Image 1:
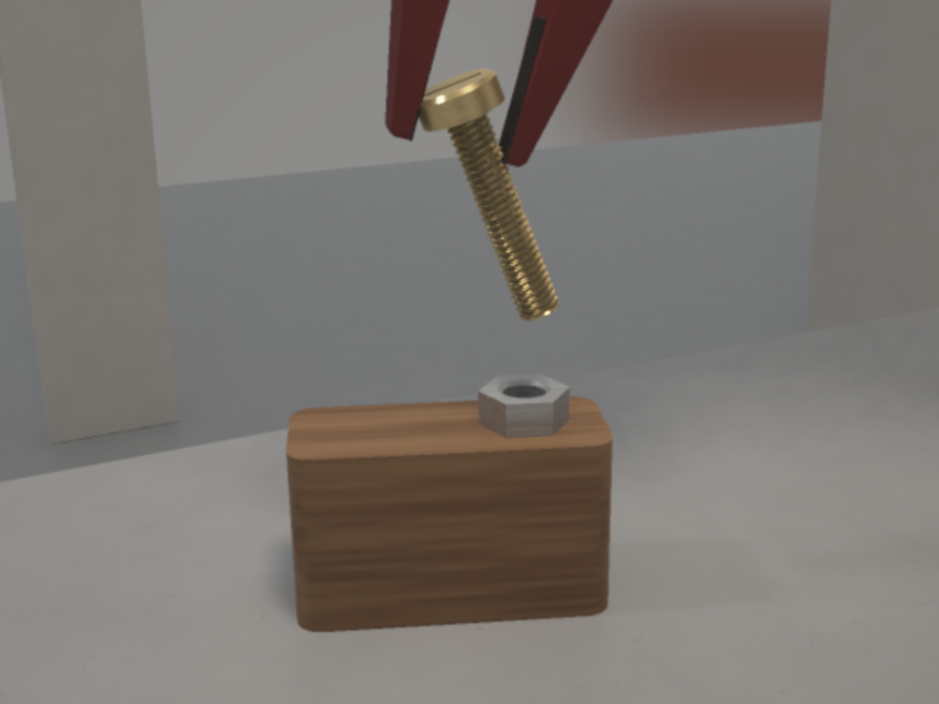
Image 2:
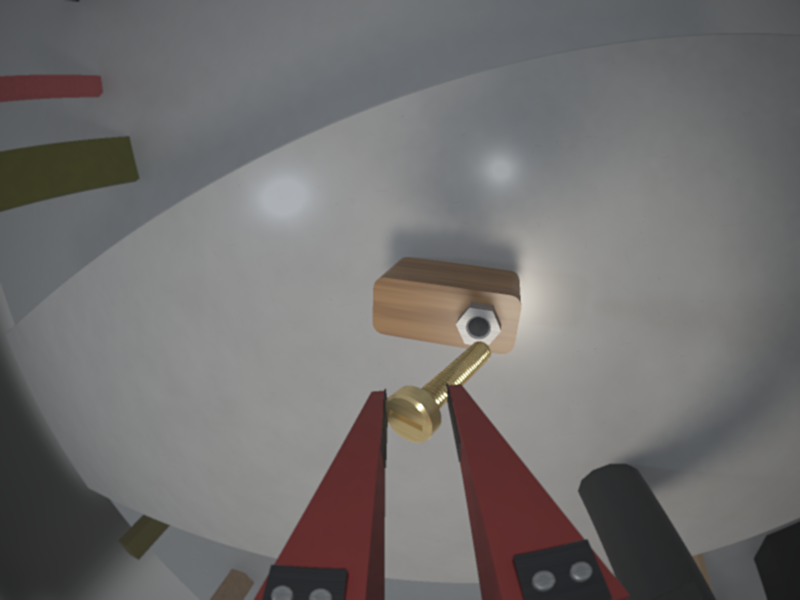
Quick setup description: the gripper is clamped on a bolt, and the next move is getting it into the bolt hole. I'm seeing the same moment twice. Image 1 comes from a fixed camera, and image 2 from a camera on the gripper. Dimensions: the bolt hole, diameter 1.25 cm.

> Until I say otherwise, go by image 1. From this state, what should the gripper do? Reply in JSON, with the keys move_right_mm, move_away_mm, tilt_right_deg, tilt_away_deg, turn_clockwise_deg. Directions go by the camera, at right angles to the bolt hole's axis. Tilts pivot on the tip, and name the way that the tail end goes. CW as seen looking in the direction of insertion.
{"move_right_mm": -4.3, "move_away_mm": 1.3, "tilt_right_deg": 20, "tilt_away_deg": 5, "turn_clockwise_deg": 0}
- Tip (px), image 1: (539, 311)
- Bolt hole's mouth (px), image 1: (524, 388)
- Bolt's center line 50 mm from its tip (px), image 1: (476, 145)
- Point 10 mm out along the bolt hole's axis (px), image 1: (524, 355)
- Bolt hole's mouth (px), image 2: (478, 327)
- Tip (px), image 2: (481, 350)
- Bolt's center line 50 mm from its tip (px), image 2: (429, 399)
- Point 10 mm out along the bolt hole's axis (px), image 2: (476, 335)
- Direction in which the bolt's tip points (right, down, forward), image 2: [0.59, -0.30, 0.75]
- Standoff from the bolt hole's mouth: 24 mm
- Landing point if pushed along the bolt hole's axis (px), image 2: (484, 331)
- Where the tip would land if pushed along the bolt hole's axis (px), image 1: (539, 390)
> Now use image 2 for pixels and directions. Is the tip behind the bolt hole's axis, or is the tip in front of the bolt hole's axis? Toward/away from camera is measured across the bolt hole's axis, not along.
Behind
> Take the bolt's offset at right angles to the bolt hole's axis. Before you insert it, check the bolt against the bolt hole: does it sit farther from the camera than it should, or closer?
Farther
